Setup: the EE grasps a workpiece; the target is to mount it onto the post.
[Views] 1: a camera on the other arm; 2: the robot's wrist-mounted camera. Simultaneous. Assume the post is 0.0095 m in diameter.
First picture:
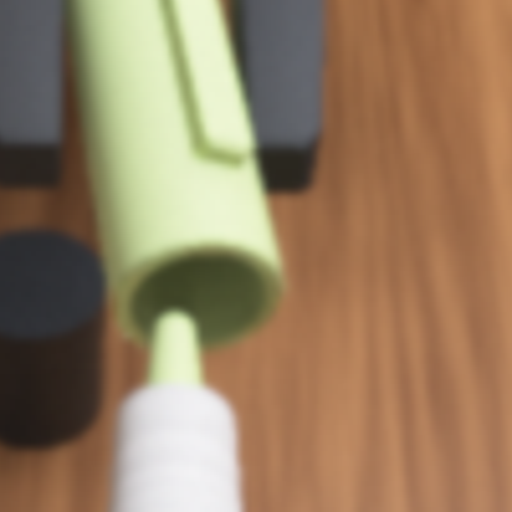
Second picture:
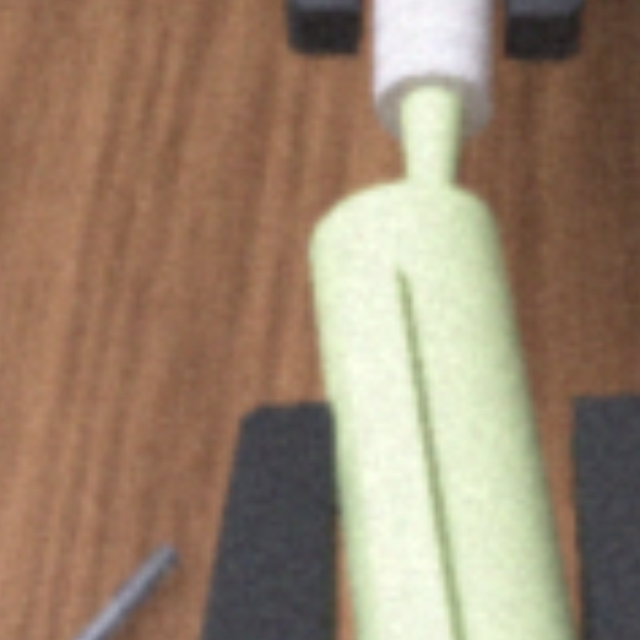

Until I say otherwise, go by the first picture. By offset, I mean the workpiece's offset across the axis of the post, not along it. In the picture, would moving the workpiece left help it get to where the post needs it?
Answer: Yes
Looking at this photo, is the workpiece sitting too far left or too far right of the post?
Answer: It's sitting too far right.
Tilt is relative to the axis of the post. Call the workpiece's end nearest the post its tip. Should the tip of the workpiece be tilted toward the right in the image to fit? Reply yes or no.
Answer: no
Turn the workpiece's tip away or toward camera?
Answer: toward
